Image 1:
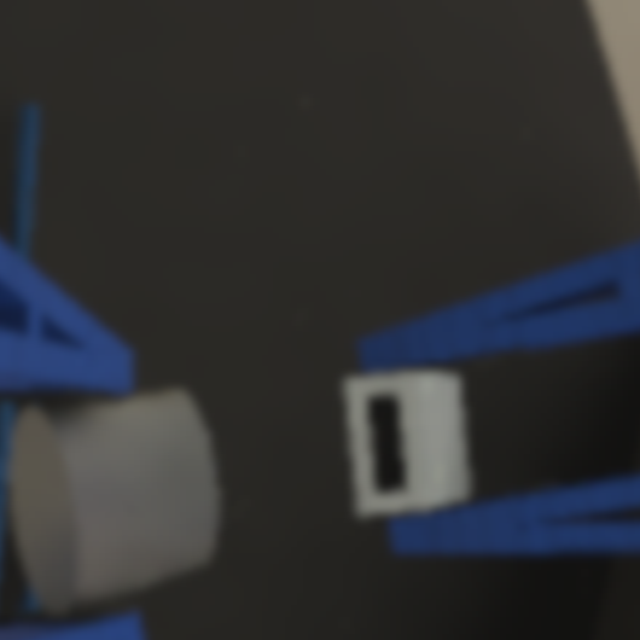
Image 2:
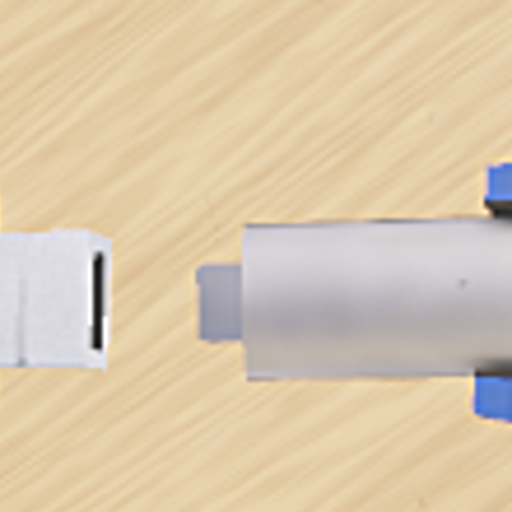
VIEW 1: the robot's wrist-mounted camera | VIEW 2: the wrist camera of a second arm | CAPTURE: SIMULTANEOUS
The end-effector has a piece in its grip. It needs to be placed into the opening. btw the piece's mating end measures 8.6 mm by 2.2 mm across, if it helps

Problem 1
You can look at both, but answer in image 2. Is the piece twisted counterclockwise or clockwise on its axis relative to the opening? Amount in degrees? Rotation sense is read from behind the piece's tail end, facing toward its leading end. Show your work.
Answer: Across its leading end, its midline runs from [198, 268] to [199, 338]
Matched to the opening, that would run from [198, 269] to [199, 338]
So it's rolled about 2° counterclockwise
So: counterclockwise, 2 degrees
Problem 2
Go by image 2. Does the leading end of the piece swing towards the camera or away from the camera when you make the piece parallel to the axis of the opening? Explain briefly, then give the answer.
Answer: If it were straight, the piece would be seen about 74° from end-on
It's seen about 76° from end-on
Its tail end leans 76 - 74 = 2° away from the camera, so its leading end points towards the camera
So: away
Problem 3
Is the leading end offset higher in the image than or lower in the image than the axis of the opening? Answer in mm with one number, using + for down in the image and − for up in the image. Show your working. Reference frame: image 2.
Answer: Leading end at [199, 303], opening at [98, 301]
Gap along the axis ≈ 5.6 mm
Pushed straight in, it lands at [149, 303]
Its miss has a component of 1.2 px down in the image
Scale that way ≈ 9.56 px/mm
Offset = 1.2 / 9.56 = 0.1 mm
So: 0.1
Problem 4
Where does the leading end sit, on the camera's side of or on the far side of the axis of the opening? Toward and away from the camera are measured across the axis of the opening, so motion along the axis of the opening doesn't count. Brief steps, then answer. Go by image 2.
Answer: Leading end at [199, 303], opening at [98, 301]
Gap along the axis ≈ 5.6 mm
Pushed straight in, it lands at [149, 303]
Its miss has a component of 51.2 px away from the camera
Scale that way ≈ 2.99 px/mm
Offset = 51.2 / 2.99 = 17.1 mm
So: far side
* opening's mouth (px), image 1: [386, 443]
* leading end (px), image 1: [205, 473]
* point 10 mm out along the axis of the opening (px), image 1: [365, 445]
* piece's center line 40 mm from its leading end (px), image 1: [55, 509]
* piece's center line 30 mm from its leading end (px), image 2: [476, 296]
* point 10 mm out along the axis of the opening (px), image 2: [194, 302]
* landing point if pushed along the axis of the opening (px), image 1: [220, 472]
